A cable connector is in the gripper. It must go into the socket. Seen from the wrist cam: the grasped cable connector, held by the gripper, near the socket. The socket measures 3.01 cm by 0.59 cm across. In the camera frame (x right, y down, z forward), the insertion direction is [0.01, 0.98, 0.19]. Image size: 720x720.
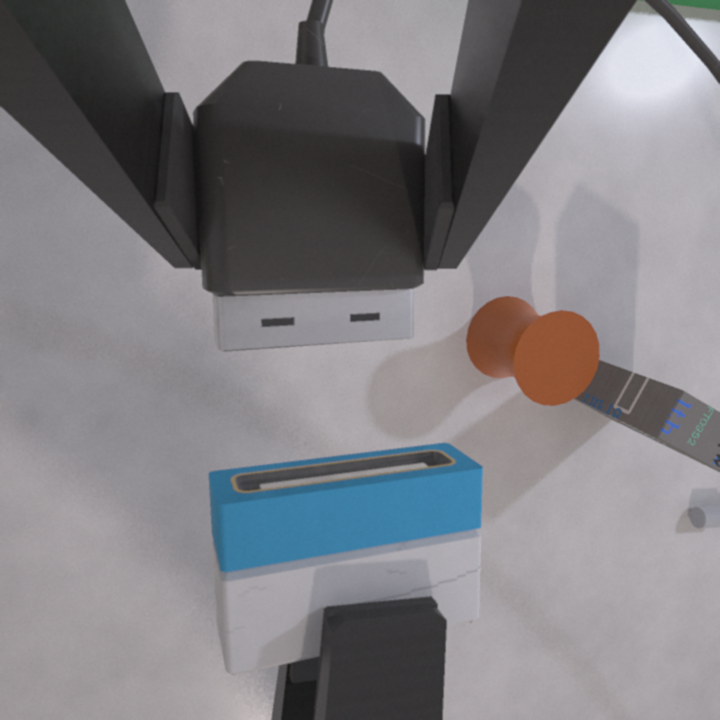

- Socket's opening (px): [347, 469]
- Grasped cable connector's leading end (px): [318, 342]
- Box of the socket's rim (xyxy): [236, 451, 451, 491]
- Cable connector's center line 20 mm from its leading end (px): [314, 204]
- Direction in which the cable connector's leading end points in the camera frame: [0.01, 0.98, 0.19]
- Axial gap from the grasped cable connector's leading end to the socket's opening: 16.0 mm
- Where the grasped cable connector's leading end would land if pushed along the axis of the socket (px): [320, 445]
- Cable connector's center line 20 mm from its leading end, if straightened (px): [314, 204]
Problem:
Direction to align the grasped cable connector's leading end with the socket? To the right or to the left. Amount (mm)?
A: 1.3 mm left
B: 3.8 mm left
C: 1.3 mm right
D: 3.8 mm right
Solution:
D
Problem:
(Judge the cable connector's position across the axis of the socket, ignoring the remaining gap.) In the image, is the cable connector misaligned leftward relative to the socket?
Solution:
Yes
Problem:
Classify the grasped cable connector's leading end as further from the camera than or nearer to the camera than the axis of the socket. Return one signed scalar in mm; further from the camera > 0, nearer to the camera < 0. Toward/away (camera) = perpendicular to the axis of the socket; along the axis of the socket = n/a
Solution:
10.7
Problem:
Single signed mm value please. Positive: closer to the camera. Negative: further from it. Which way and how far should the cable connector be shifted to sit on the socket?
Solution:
10.7
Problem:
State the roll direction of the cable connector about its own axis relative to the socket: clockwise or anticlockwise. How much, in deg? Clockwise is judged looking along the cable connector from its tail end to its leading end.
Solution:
2° anticlockwise
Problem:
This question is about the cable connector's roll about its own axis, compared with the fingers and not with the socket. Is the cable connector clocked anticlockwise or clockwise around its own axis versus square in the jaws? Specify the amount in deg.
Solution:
20° anticlockwise
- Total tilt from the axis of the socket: 0°
